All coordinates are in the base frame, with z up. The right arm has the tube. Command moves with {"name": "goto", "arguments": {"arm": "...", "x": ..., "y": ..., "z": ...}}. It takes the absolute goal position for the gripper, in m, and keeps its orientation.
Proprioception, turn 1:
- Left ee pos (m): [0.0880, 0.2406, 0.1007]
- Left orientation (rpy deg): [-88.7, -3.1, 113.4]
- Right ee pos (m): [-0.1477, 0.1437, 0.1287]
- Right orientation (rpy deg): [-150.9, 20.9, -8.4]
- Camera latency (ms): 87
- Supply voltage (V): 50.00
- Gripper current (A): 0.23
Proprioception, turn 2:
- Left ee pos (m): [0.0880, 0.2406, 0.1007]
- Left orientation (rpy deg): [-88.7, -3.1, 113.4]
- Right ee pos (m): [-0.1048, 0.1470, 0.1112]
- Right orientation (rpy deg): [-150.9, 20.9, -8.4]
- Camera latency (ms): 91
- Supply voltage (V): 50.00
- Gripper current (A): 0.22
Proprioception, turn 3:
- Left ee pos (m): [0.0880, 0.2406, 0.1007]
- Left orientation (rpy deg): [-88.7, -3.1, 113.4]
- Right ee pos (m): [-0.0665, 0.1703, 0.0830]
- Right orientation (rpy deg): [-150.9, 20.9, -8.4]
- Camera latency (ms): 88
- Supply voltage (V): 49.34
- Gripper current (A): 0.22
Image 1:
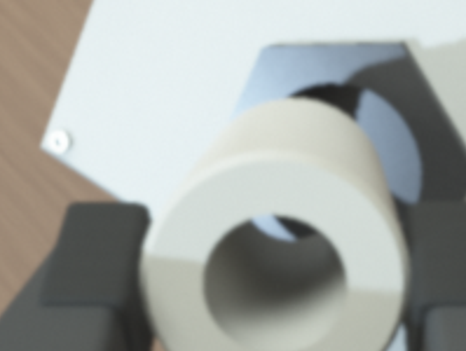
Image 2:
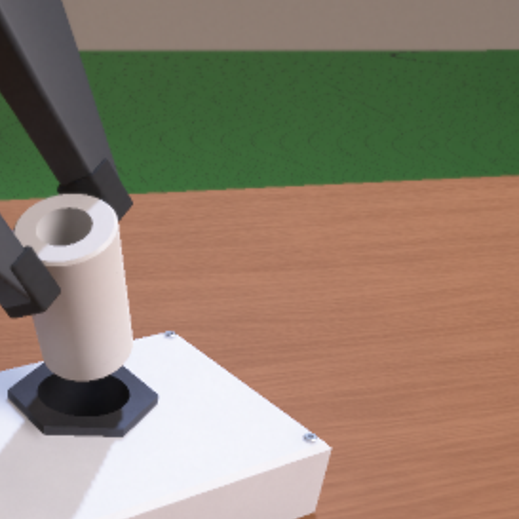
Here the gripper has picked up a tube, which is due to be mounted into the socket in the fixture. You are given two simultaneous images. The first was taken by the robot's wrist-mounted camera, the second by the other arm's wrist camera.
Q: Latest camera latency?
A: 88 ms
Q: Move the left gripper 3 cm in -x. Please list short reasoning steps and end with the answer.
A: Now at [0.0880, 0.2406, 0.1007]
Move by [-0.0300, 0.0000, 0.0000]
x: 0.0880 - 0.0300 = 0.0580
y: 0.2406 + 0.0000 = 0.2406
z: 0.1007 + 0.0000 = 0.1007
=> {"name": "goto", "arguments": {"arm": "left", "x": 0.0580, "y": 0.2406, "z": 0.1007}}
